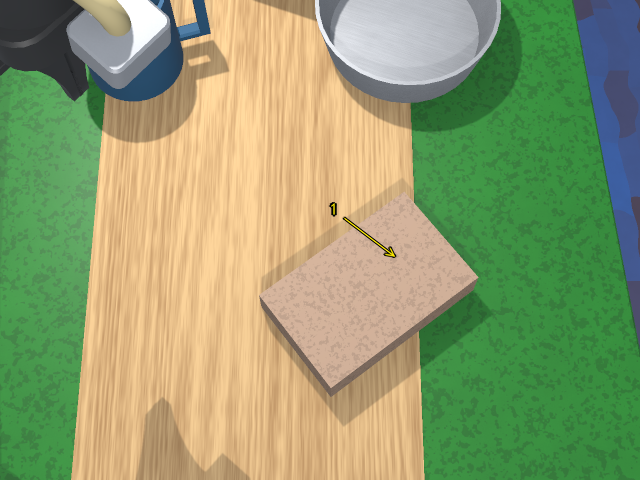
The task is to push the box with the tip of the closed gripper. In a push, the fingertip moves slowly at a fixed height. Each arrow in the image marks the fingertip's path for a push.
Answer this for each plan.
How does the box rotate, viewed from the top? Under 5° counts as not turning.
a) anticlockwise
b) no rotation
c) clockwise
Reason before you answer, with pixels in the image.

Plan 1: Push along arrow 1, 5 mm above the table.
Center of mass: [368, 292]
Path: [344, 218] to [394, 255]
Looking along the push, its line passes 41 mm left of the center of mass.
Pushing on the left turns it clockwise.
Answer: c
